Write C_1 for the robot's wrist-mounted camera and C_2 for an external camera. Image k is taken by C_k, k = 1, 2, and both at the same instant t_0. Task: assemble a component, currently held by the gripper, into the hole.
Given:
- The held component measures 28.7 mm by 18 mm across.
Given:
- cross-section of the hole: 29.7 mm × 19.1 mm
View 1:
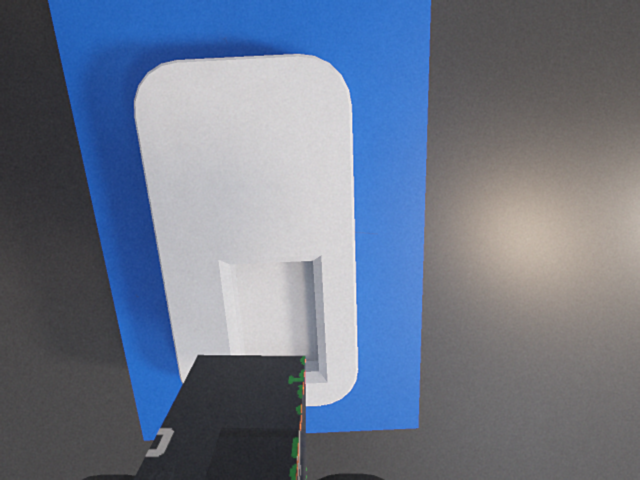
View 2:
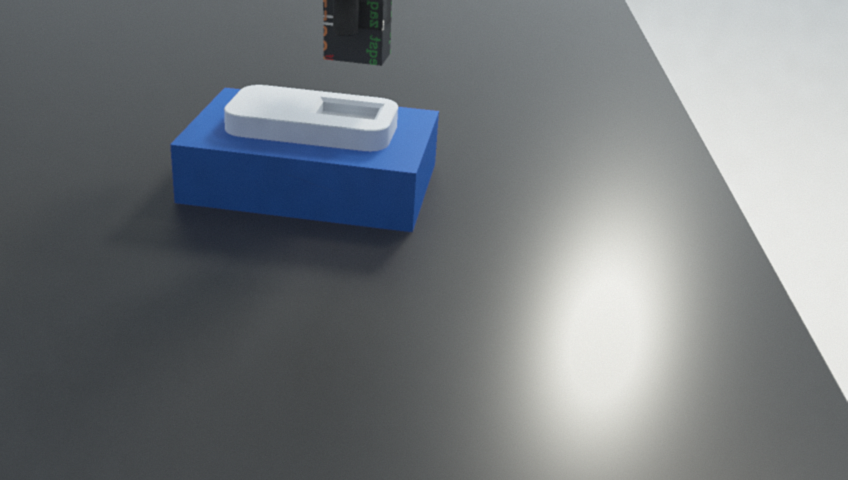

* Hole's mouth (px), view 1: (275, 324)
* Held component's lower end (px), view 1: (255, 425)
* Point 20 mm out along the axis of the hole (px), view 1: (266, 376)
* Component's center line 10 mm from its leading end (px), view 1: (245, 471)
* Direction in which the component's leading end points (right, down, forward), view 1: [0.01, -0.30, 0.95]
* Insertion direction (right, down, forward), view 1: [-0.01, -0.31, 0.95]
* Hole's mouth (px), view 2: (347, 108)
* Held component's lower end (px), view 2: (357, 56)
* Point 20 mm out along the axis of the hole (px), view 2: (348, 69)
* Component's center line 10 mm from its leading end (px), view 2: (357, 36)
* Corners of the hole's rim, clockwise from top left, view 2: (323, 98), (380, 104), (373, 118), (314, 111)
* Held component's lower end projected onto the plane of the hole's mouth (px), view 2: (355, 110)
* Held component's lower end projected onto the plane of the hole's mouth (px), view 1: (271, 341)
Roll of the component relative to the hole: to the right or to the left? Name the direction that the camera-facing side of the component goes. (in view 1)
Right
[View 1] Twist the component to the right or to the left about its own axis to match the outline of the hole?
Left
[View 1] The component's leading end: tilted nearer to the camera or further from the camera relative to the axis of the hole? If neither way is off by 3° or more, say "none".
none
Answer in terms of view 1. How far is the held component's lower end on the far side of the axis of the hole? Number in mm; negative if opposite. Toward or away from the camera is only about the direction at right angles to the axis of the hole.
+4.8
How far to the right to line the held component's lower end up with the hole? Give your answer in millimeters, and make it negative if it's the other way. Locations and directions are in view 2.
-4.2
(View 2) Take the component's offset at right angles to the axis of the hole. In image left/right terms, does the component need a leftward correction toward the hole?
Yes
